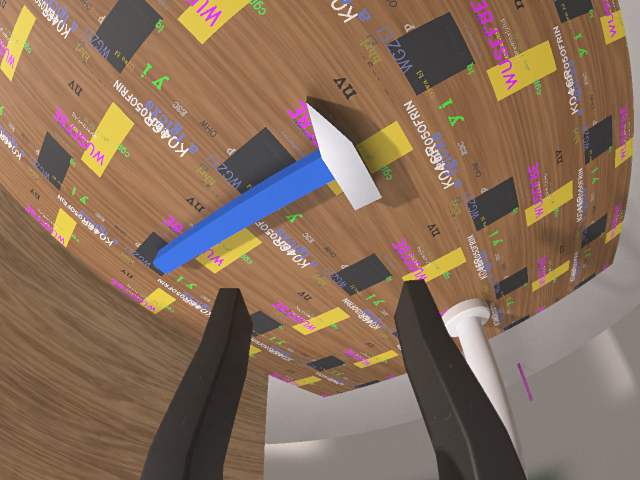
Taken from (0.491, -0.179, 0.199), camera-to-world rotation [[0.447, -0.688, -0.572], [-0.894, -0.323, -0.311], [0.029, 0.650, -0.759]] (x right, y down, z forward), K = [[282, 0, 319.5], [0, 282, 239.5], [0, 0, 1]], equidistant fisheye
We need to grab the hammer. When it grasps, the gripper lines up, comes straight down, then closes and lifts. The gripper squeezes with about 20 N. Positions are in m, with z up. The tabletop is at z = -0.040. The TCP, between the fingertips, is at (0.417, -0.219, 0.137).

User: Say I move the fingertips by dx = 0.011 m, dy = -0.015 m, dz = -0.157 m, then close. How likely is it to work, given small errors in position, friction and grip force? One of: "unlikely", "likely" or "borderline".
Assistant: likely

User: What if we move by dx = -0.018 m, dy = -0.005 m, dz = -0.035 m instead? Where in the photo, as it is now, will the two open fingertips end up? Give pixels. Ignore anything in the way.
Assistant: (256, 273) and (368, 268)

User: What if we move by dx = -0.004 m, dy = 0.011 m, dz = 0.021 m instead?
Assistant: (205, 352) and (376, 350)
